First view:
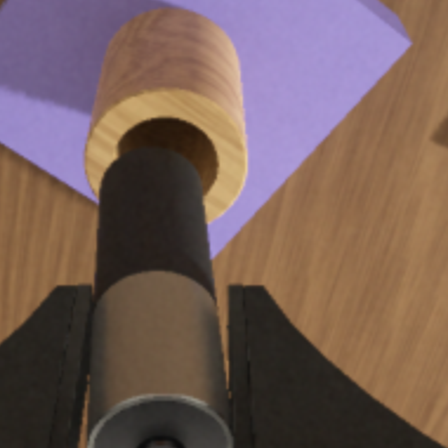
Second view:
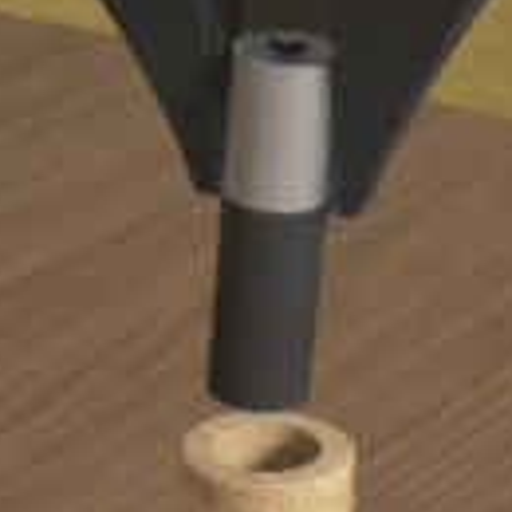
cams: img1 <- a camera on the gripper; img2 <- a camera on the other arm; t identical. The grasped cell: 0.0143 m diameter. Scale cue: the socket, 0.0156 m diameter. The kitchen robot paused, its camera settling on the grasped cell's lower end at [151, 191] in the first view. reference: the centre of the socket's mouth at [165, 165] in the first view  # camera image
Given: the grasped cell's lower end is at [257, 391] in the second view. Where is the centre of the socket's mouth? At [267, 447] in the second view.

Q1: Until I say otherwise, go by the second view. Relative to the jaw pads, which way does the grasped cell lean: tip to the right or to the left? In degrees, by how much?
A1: 3° left

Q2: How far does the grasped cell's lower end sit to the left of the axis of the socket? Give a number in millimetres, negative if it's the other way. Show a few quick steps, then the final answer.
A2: Tip at [257, 391], socket at [267, 447]
Gap along the axis ≈ 8.1 mm
Pushed straight in, it lands at [256, 443]
Its miss has a component of 11.3 px to the left
Scale that way ≈ 7.17 px/mm
Offset = 11.3 / 7.17 = 1.6 mm
=> 1.6

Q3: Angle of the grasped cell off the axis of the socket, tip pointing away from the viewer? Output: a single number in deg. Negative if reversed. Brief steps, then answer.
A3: If it were straight, the grasped cell would be seen about 65° from end-on
It's seen about 63° from end-on
Its back end leans 65 - 63 = 2° toward the viewer, so its tip points away from the viewer
=> 2

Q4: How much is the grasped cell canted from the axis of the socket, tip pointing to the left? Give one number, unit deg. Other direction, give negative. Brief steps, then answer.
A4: Tip at [257, 391]
50 mm back along its center line: [288, 47]
If it were straight, that would be at [266, 43]
The difference has a component of 21.8 px to the right
At about 7.77 px/mm, that's 21.8 / 7.77 = 2.8 mm
Its back end leans asin(2.8 / 50) = 3° that way, so its tip points to the left
=> 3
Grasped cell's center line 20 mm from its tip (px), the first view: [154, 273]
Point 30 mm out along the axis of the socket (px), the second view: [272, 248]
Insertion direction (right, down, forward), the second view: [0.03, 0.89, 0.45]
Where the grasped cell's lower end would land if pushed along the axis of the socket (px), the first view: [153, 163]

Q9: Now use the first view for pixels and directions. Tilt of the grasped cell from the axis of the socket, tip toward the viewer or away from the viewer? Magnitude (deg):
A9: 0°
